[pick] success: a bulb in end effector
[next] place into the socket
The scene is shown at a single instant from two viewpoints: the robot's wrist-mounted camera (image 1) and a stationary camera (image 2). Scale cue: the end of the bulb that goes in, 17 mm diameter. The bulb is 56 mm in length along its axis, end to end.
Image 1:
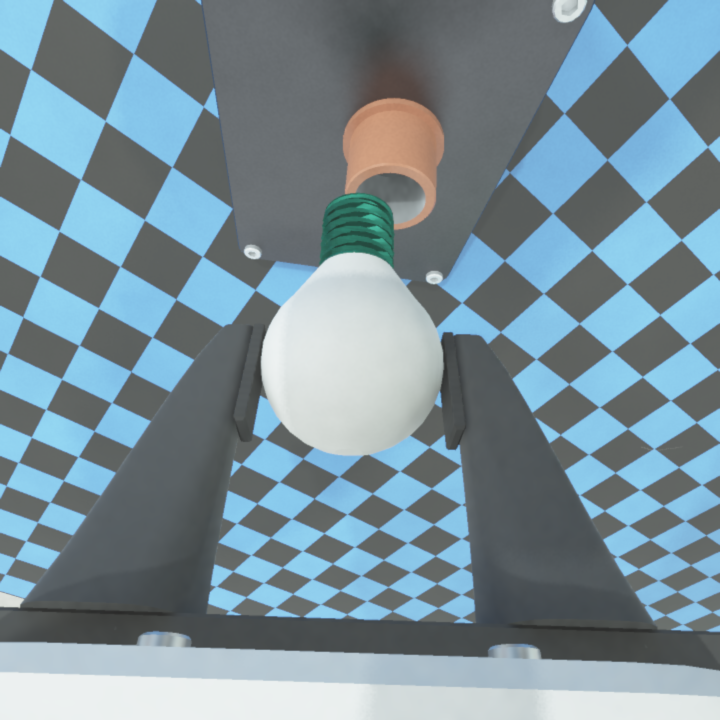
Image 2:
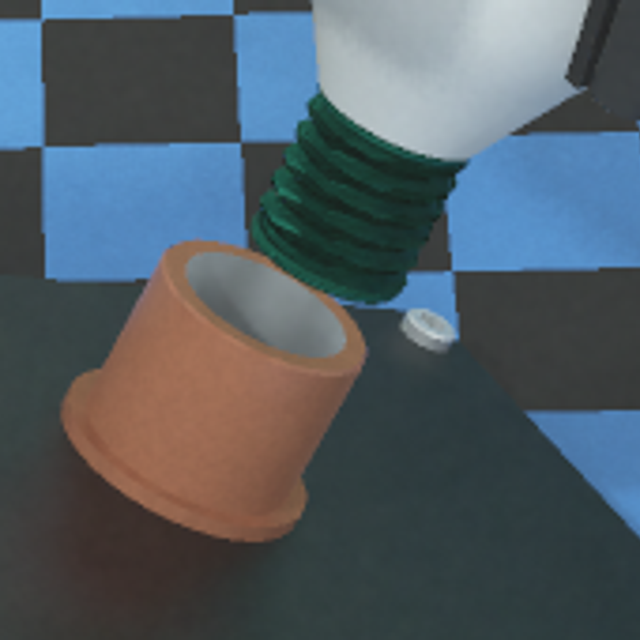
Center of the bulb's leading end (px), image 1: [358, 216]
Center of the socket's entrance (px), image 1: [390, 200]
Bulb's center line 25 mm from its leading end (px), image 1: [354, 307]
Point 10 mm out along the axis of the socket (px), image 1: [388, 231]
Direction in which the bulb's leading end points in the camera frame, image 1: [0.03, -0.91, 0.41]
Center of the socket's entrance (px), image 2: [265, 304]
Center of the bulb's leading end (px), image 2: [323, 260]
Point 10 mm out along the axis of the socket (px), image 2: [310, 223]
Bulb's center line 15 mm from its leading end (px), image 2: [389, 130]
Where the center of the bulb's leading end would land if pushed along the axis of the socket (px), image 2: [275, 348]
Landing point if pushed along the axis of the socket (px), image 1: [361, 182]

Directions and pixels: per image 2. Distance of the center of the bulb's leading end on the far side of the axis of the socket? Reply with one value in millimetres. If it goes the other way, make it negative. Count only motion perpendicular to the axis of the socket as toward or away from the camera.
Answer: -8.5

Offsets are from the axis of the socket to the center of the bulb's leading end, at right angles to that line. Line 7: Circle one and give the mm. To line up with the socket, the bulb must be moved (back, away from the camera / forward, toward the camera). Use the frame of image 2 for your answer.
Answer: Back, away from the camera, 8.5 mm

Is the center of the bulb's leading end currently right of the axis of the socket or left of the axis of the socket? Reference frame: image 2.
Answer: Right

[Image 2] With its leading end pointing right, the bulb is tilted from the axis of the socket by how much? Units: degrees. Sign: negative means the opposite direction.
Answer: 2

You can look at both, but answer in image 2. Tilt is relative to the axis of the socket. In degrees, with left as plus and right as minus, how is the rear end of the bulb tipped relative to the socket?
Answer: +2°

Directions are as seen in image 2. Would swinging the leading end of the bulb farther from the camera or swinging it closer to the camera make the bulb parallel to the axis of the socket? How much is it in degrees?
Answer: 1° farther

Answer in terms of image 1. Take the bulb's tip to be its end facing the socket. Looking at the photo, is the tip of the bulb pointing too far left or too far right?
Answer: It's pointing too far left.

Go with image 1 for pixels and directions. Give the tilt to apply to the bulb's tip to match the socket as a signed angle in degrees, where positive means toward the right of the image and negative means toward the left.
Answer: +2°

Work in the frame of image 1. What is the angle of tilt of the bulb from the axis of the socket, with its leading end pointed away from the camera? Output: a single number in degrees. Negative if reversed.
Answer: 0
